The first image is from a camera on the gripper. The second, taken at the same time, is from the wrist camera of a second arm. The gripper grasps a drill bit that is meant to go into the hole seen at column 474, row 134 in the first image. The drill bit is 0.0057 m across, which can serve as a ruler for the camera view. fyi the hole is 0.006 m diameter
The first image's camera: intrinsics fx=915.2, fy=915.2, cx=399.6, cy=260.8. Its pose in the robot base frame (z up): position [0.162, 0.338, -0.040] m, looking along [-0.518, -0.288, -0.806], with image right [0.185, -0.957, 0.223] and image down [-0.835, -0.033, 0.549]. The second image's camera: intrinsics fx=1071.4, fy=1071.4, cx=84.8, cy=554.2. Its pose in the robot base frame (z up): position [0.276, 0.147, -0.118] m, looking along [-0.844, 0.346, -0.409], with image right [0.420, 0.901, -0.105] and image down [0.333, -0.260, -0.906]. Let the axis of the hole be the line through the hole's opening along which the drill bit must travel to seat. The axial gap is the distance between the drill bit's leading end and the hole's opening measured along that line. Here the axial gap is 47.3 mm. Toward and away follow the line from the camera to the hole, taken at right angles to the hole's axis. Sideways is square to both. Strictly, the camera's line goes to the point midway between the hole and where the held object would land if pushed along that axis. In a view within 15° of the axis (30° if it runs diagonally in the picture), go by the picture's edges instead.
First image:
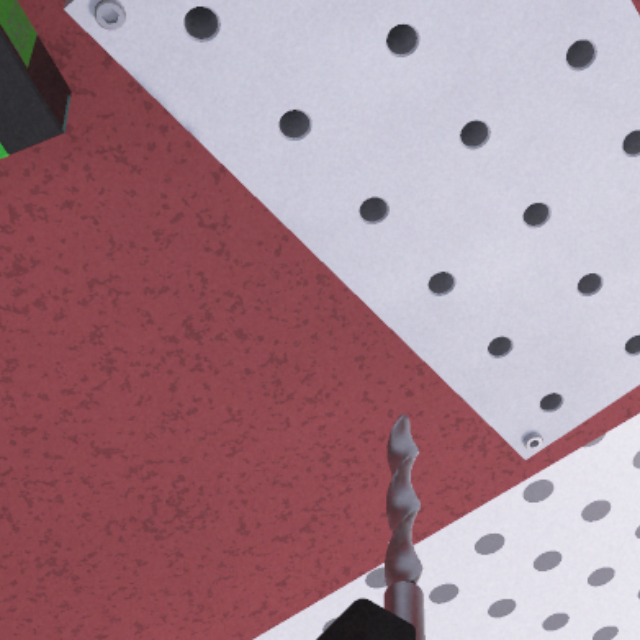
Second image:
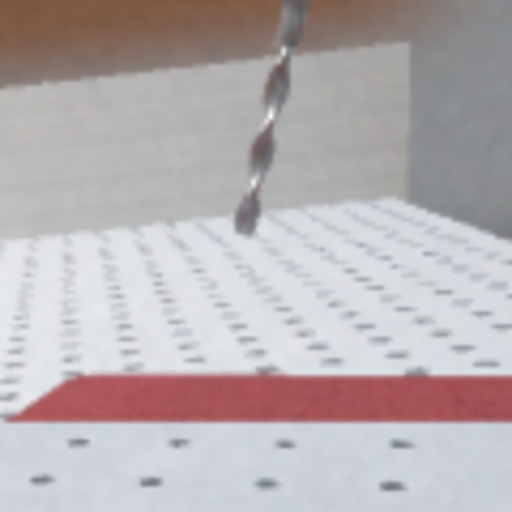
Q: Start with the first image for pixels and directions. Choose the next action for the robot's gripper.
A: Swing the drill bit's tail end 8.2° right and 13.9° to the far side, pivoting on its leading end. Move the drill bit 36.6 mm right and 21.0 mm to the near side. Then slide it straight in.
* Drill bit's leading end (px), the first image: (403, 426)
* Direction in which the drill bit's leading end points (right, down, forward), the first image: [0.00, -0.42, 0.91]
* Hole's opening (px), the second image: (269, 483)
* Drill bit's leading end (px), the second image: (243, 234)
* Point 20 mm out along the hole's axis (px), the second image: (266, 395)
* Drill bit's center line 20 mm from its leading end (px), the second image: (263, 146)
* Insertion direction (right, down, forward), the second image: [0.10, 0.91, 0.41]
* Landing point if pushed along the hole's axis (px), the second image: (251, 424)
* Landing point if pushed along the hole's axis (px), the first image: (355, 280)
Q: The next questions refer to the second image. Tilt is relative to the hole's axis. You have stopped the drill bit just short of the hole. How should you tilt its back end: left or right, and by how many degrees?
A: Left, 16.0°
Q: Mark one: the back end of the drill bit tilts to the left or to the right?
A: right
